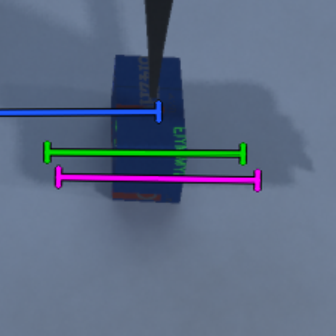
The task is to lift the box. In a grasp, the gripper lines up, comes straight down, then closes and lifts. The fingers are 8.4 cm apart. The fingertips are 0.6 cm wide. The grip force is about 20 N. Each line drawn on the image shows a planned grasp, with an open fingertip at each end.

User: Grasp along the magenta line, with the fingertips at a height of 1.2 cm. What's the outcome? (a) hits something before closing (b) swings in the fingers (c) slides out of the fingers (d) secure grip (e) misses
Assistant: d
